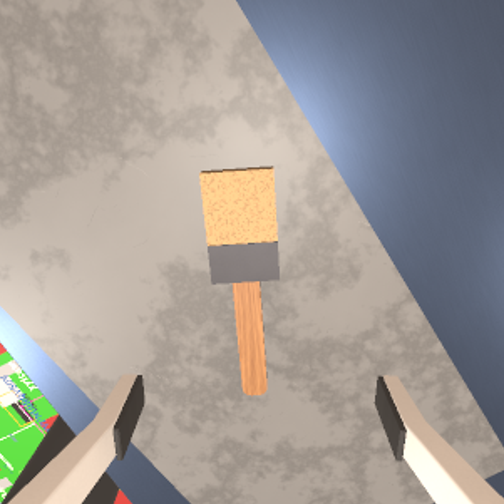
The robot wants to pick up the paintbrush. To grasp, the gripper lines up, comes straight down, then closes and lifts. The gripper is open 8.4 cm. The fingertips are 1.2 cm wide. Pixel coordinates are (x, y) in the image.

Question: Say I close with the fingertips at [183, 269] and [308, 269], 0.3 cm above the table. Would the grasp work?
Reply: Yes.
